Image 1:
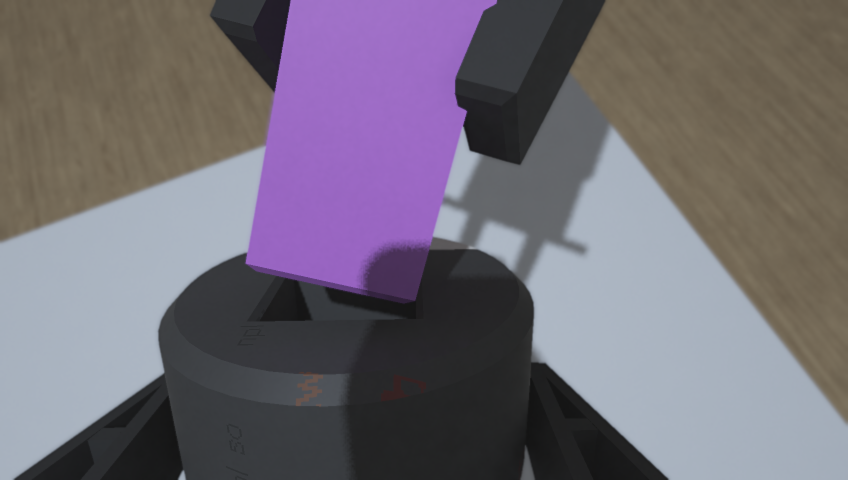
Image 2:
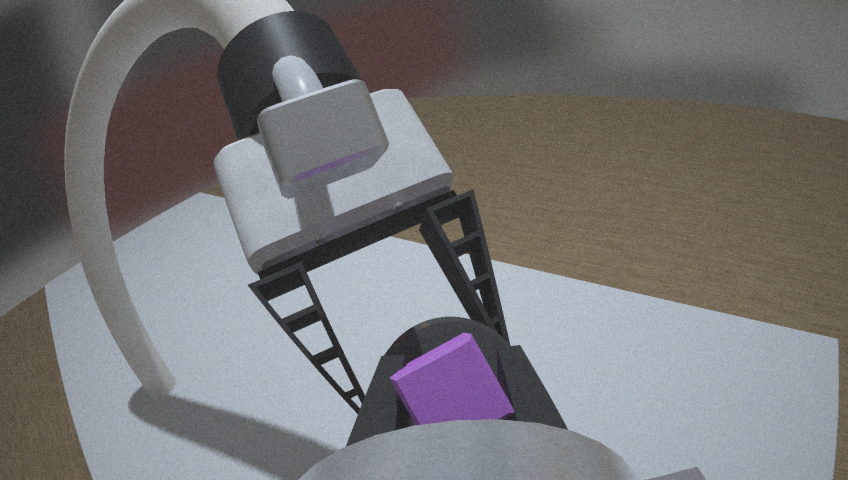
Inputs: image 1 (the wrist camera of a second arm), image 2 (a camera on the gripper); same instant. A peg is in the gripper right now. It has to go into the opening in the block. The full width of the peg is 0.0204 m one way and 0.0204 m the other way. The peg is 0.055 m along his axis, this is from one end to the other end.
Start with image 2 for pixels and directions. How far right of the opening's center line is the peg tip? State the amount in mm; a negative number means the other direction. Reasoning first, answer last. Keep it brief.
Tip at (451, 373), opening at (455, 388)
Gap along the axis ≈ 5.6 mm
Pushed straight in, it lands at (448, 374)
Its miss has a component of 7.4 px left
Scale that way ≈ 2.82 px/mm
Offset = 7.4 / 2.82 = 2.6 mm
Final answer: -2.6

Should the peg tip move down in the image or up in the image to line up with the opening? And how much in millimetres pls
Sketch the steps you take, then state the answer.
Tip at (451, 373), opening at (455, 388)
Gap along the axis ≈ 5.6 mm
Pushed straight in, it lands at (448, 374)
Its miss has a component of 13.7 px up in the image
Scale that way ≈ 2.84 px/mm
Offset = 13.7 / 2.84 = 4.8 mm
Final answer: Down, 4.8 mm

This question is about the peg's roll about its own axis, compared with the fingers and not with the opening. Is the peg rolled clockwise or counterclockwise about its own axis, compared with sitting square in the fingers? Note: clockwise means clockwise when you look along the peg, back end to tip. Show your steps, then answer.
Across its tip, its midline runs from (427, 386) to (475, 360)
Square in the fingers, that would run from (424, 375) to (478, 371)
So it's rolled about 24° counterclockwise
Final answer: Counterclockwise

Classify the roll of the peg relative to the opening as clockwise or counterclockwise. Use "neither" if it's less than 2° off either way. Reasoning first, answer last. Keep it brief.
Across its tip, its midline runs from (427, 386) to (475, 360)
Matched to the opening, that would run from (427, 385) to (475, 361)
So it's rolled about 1° counterclockwise
Final answer: neither

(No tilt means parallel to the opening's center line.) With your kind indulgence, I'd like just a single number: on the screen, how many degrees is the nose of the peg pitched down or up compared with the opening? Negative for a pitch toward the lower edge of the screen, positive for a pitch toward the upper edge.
+9°

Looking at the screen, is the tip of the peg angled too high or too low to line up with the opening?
Too high
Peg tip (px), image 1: (339, 263)
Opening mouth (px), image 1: (346, 284)
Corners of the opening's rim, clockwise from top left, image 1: (292, 260), (415, 258), (415, 315), (256, 318)
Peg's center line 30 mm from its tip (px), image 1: (389, 38)
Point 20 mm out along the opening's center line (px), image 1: (337, 152)
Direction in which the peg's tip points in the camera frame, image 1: [-0.25, 0.93, 0.26]
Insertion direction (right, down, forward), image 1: [0.01, 0.95, 0.32]
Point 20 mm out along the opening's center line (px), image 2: (470, 385)
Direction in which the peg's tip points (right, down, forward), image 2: [0.05, 0.20, 0.98]
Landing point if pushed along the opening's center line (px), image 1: (341, 300)
